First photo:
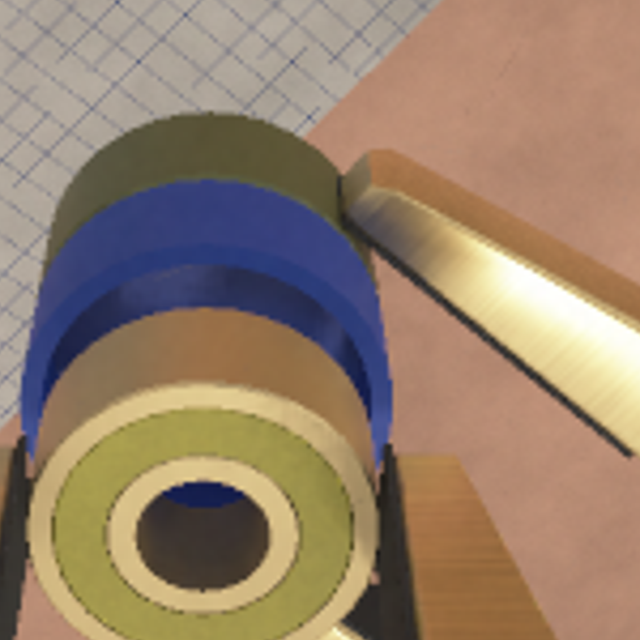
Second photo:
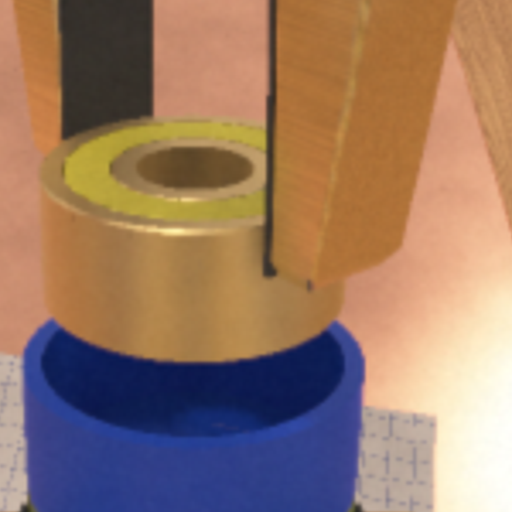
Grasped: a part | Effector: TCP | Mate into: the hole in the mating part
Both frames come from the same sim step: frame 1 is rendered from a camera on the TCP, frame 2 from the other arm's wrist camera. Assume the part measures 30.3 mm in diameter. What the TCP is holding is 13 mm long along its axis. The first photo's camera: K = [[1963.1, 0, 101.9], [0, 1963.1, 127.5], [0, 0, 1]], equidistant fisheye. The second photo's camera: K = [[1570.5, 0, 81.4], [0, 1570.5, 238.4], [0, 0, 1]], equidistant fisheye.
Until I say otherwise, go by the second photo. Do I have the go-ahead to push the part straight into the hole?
Yes. It's lined up and straight, so guide it straight in.
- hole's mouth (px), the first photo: (206, 412)
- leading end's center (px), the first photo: (204, 455)
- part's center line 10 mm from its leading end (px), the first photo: (203, 517)
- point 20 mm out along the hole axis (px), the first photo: (203, 532)
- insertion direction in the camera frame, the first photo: [0.06, -0.38, 0.92]
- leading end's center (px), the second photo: (193, 288)
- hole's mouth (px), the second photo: (193, 357)
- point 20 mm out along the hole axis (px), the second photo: (194, 175)
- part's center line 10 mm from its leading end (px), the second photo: (194, 196)
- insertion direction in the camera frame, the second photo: [0.02, 0.91, 0.41]
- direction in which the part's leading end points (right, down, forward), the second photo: [0.02, 0.91, 0.41]
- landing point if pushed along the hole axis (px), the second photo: (193, 357)
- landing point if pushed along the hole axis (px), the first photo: (205, 411)
